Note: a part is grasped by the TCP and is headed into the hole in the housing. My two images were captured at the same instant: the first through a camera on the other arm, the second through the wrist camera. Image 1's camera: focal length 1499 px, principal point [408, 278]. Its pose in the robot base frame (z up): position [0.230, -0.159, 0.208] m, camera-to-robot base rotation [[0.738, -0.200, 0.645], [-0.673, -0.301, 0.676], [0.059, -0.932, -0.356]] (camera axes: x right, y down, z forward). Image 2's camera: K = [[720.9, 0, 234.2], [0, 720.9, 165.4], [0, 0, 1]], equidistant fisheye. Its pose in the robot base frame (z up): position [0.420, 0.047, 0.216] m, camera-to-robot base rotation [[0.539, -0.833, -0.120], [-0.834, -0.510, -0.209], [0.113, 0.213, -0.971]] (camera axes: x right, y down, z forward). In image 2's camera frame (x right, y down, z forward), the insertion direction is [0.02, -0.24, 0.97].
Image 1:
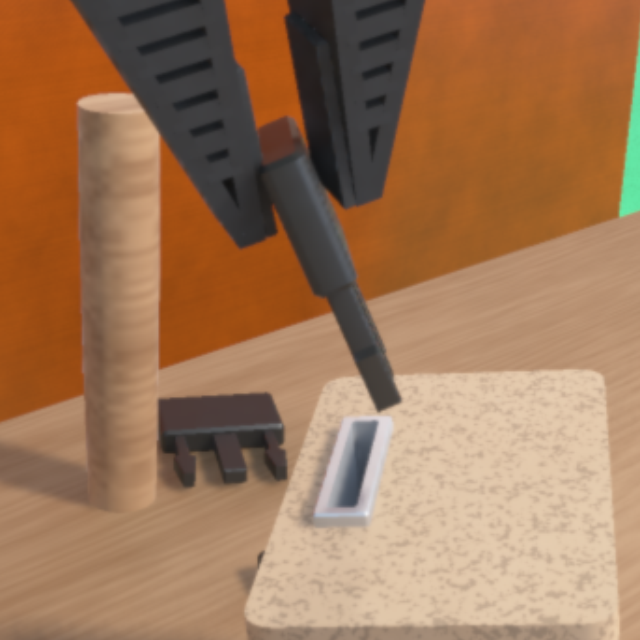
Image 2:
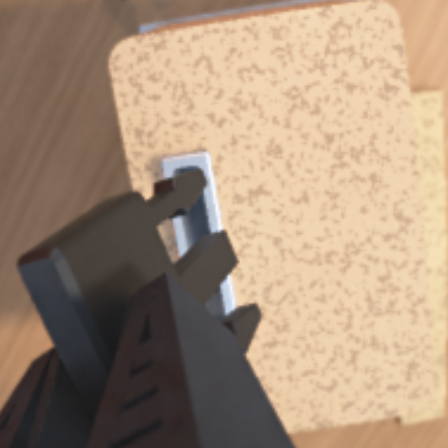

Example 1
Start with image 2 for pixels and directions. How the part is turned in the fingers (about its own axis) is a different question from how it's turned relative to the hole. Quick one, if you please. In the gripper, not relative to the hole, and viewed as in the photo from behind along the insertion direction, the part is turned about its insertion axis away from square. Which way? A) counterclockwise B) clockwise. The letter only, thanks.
B
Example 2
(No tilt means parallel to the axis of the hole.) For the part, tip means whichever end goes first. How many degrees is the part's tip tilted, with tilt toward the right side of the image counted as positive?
17°
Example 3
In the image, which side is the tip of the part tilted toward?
Right
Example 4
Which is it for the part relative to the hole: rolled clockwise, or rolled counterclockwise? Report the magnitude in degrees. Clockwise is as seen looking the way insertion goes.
Counterclockwise, 13°
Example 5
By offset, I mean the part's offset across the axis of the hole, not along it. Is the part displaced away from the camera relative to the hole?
No
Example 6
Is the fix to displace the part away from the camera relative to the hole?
Yes
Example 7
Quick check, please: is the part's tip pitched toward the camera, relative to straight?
Yes
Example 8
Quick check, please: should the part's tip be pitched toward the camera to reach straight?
No
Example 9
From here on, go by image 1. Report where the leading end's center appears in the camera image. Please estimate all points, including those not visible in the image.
[381, 378]
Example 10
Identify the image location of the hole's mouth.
[354, 461]
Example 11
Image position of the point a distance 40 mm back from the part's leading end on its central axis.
[290, 172]
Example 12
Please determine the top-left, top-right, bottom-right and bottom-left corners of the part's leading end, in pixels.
[362, 356], [385, 346], [403, 402], [377, 413]
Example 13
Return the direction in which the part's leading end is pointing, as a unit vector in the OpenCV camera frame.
[0.38, 0.88, 0.29]
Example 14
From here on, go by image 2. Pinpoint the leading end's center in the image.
[221, 248]
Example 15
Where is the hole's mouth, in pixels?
[200, 247]
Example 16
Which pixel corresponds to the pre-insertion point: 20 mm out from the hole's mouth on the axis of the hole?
[192, 288]
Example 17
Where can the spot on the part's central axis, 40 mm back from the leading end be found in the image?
[116, 363]
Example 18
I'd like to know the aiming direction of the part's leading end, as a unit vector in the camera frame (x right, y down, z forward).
[0.32, -0.27, 0.91]
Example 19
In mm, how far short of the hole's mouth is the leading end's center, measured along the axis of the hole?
13.9 mm
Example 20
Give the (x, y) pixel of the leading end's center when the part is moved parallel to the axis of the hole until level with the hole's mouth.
[224, 223]
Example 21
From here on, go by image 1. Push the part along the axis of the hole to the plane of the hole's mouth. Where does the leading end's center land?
[388, 449]
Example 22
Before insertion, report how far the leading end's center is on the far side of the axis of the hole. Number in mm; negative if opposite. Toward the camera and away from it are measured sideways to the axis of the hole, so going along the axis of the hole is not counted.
3.3
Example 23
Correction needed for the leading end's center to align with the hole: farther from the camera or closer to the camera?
Closer
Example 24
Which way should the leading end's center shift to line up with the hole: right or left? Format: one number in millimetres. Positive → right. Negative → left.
-6.1
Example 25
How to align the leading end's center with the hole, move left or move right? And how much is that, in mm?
Left, 6.1 mm
